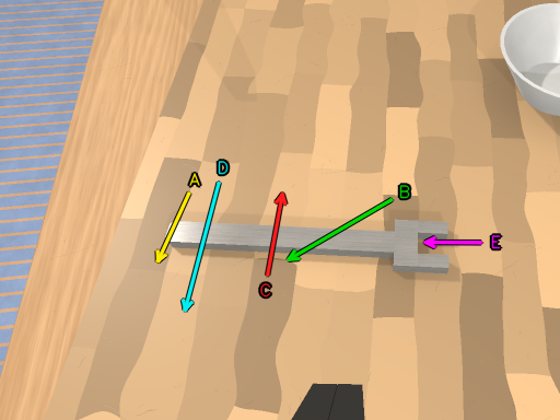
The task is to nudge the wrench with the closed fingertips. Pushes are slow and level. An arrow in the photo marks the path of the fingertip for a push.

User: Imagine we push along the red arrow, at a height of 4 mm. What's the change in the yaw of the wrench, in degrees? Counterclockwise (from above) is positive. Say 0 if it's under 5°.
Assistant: -30
